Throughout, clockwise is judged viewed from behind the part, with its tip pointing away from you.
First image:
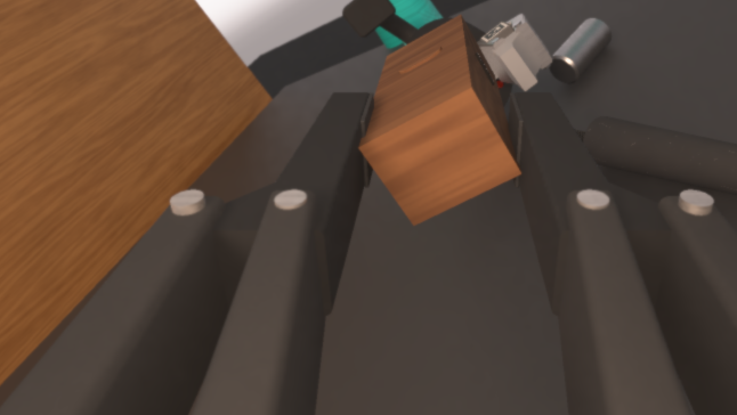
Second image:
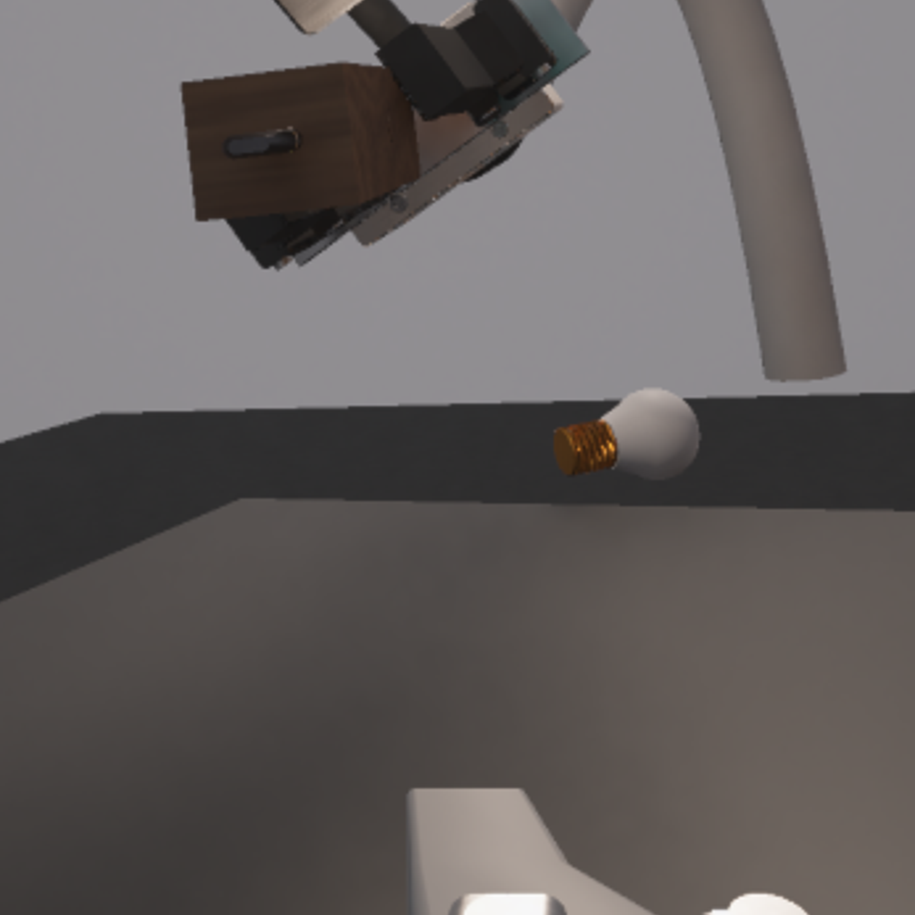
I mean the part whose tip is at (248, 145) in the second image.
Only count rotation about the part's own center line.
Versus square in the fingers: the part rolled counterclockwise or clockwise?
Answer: counterclockwise
